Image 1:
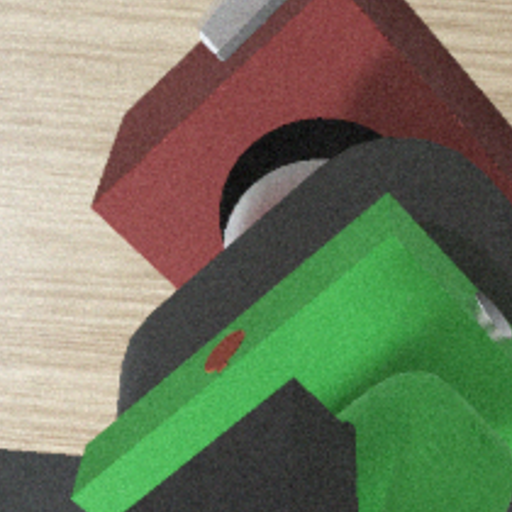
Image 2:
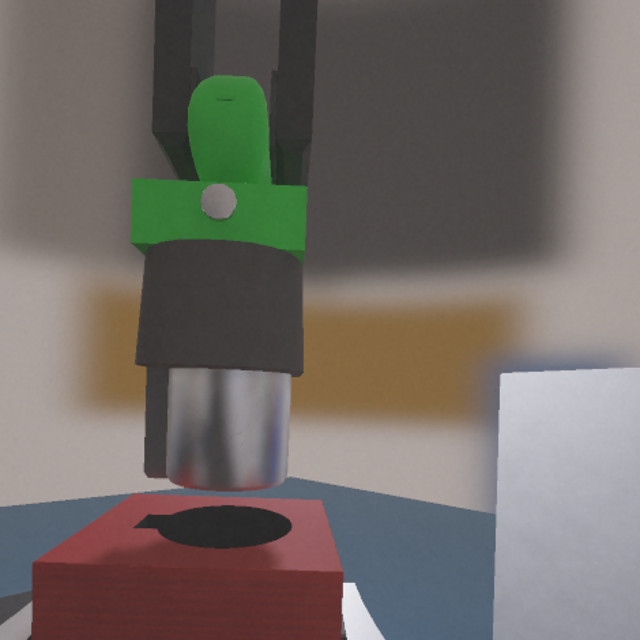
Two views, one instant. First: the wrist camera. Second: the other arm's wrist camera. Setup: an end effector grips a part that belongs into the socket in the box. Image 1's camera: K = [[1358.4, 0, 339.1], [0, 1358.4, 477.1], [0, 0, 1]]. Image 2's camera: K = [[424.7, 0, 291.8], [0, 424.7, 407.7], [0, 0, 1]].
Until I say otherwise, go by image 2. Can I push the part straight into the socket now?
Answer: Yes. It's lined up and straight, so slide it straight in.
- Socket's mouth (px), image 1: [322, 219]
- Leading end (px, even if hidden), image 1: [322, 249]
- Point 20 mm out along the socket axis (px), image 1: [323, 275]
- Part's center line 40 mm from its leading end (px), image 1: [321, 386]
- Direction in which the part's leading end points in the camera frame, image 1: [-0.01, -0.55, 0.83]
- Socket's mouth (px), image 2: [226, 523]
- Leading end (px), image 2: [227, 477]
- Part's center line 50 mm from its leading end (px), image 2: [235, 265]
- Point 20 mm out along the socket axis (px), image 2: [228, 440]
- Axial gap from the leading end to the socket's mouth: 11.0 mm
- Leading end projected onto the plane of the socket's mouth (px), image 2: [226, 523]
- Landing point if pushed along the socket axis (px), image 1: [321, 219]
